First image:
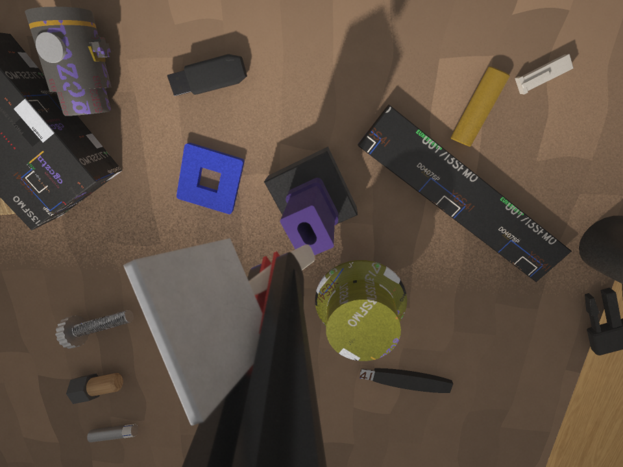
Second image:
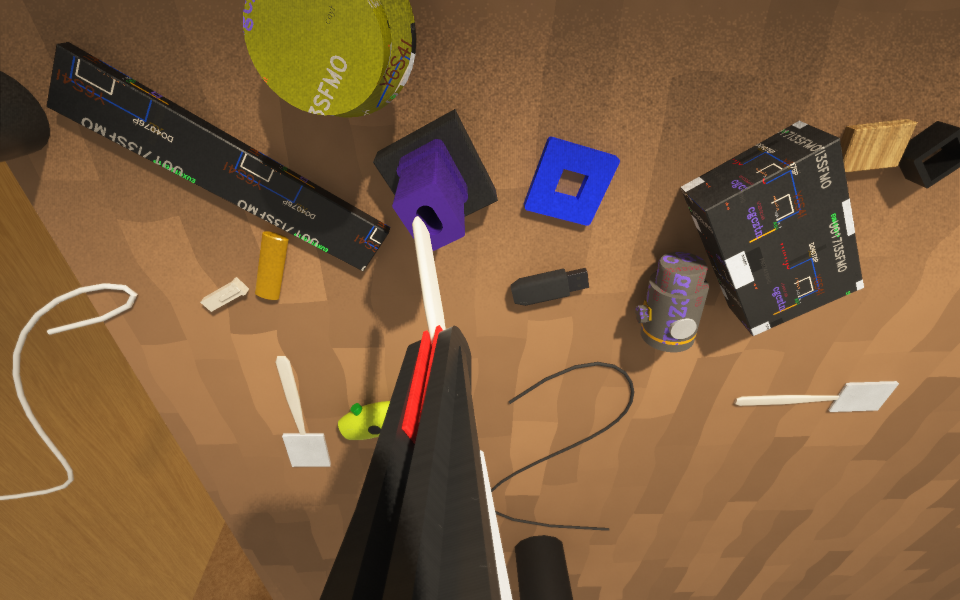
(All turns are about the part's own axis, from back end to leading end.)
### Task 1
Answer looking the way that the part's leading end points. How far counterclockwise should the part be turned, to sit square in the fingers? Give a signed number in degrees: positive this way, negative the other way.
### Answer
-0.1
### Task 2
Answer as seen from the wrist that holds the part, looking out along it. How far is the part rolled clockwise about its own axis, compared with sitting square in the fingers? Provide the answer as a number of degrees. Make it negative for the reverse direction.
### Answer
-0.1
